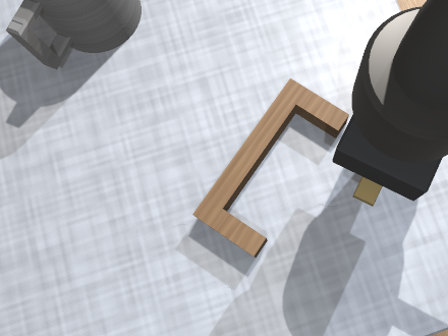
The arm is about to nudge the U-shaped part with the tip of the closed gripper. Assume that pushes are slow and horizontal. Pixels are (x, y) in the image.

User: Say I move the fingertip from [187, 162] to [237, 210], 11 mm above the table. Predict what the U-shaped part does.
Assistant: It slides, and turns counterclockwise by about 20° (seen from above).
